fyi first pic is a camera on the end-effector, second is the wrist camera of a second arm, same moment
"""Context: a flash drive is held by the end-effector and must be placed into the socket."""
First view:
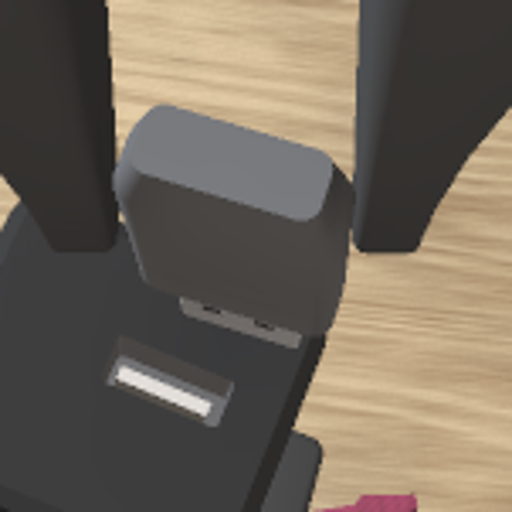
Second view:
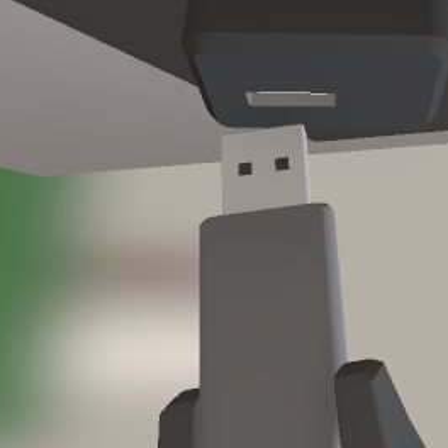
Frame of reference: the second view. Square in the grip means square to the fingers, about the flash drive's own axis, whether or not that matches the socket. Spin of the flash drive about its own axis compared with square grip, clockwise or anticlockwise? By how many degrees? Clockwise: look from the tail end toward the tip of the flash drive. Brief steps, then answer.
Across its tip, its midline runs from (223, 138) to (304, 127)
Square in the fingers, that would run from (228, 142) to (301, 124)
So it's rolled about 17° clockwise
Final answer: 17° clockwise
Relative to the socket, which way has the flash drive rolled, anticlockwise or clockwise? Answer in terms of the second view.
Anticlockwise
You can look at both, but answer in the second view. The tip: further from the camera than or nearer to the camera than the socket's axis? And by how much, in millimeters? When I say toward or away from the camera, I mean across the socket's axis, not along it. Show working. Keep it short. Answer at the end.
Tip at (264, 133), socket at (291, 99)
Gap along the axis ≈ 1.6 mm
Pushed straight in, it lands at (265, 122)
Its miss has a component of 24.2 px further from the camera
Scale that way ≈ 2.54 px/mm
Offset = 24.2 / 2.54 = 9.5 mm
Final answer: 9.5 mm further
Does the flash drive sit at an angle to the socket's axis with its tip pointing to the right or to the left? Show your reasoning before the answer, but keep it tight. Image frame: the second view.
Tip at (264, 133)
30 mm back along its center line: (274, 357)
If it were straight, that would be at (245, 359)
The difference has a component of 28.4 px to the right
At about 7.87 px/mm, that's 28.4 / 7.87 = 3.6 mm
Its tail end leans asin(3.6 / 30) = 7° that way, so its tip points to the left
Final answer: Left
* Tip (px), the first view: (246, 310)
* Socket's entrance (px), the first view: (167, 381)
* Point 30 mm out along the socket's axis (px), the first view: (180, 324)
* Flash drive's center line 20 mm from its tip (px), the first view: (241, 253)
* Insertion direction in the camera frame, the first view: [-0.14, 0.30, 0.94]
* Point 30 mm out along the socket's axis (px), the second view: (277, 335)
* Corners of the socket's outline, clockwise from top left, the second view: (245, 92), (336, 93), (336, 106), (249, 105)
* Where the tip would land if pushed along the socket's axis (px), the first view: (245, 313)
